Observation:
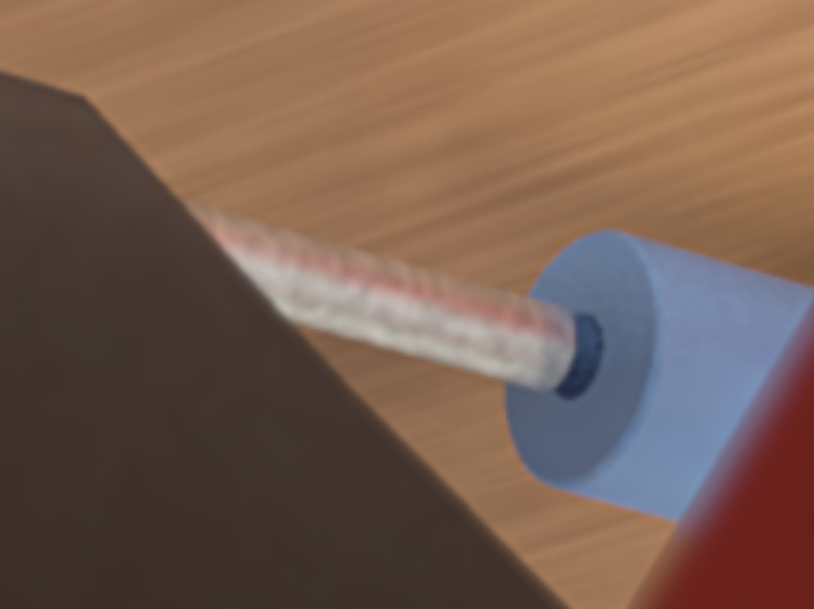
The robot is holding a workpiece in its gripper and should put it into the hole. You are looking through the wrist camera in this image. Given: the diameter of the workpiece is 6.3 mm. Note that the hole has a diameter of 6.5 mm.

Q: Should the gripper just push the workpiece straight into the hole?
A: Yes. It's lined up and straight, so guide it straight in.
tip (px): (549, 348)
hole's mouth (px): (575, 356)
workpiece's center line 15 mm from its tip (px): (359, 295)
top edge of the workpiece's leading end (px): (560, 306)
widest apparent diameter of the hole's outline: 90 px
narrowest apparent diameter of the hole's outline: 50 px
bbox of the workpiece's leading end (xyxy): [524, 306, 575, 390]
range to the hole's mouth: 13.5 cm
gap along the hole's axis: 2.1 mm
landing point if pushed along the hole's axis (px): (575, 355)
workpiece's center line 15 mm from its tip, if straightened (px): (359, 295)
